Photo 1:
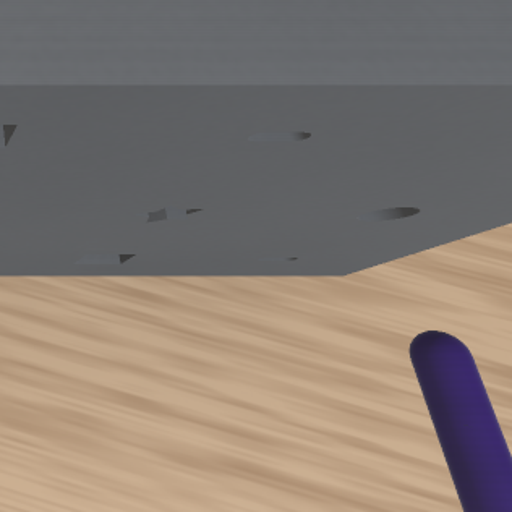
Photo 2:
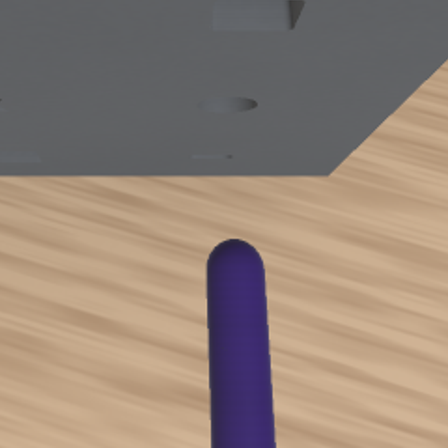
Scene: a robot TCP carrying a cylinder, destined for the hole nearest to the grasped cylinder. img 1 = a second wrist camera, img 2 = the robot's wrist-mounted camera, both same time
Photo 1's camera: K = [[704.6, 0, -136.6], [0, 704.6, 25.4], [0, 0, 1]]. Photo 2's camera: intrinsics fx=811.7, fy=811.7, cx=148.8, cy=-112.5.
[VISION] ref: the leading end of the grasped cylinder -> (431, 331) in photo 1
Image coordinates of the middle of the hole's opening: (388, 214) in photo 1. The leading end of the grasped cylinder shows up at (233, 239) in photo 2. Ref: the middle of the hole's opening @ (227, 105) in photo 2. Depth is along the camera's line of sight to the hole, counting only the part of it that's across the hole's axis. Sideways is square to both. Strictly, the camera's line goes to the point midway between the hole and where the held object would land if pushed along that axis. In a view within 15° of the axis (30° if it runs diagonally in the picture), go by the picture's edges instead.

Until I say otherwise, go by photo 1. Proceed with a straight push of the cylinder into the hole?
Yes. It's lined up and straight, so push it straight in.
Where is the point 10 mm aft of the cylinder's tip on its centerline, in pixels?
(473, 446)
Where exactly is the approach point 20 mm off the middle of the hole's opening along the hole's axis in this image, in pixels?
(465, 424)
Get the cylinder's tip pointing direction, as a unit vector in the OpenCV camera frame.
[0.00, -0.87, 0.49]
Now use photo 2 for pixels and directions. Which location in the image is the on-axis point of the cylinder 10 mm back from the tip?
(240, 372)
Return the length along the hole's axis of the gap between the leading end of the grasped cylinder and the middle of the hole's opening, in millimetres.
11.8 mm
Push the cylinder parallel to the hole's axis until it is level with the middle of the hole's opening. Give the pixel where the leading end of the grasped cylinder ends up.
(227, 105)
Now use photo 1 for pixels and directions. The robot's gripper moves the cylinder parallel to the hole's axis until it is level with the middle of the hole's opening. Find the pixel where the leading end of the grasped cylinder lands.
(388, 214)
